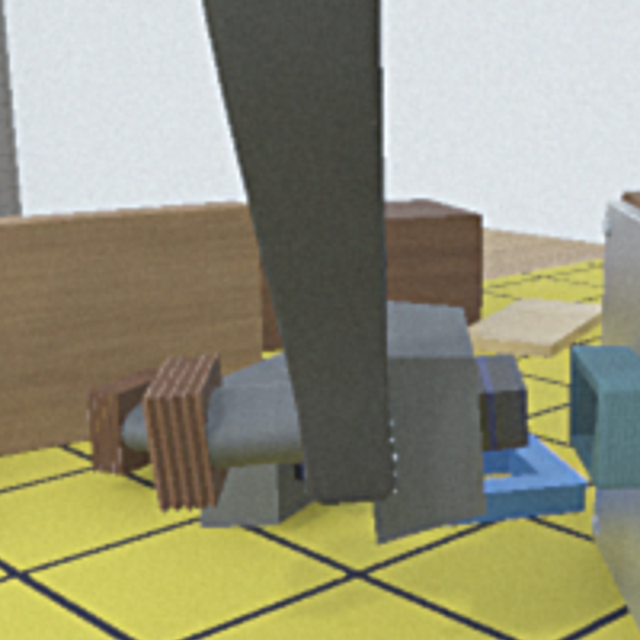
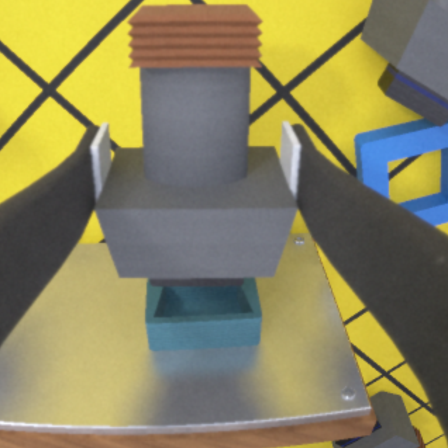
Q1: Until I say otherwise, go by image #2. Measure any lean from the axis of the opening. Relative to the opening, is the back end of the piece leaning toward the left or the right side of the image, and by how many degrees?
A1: Toward the right side, 2 degrees
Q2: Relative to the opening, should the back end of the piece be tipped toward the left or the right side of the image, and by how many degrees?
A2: Toward the left side, 2 degrees
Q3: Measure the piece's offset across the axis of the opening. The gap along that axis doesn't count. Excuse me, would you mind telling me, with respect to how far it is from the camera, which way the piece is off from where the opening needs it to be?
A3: Too near the camera
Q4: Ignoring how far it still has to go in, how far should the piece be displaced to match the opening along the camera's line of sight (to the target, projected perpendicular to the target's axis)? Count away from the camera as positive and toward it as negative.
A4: +3.4 mm
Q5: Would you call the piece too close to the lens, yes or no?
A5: Yes
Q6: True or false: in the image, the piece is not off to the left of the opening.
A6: False
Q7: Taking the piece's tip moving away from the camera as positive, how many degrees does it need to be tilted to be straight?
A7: 5°
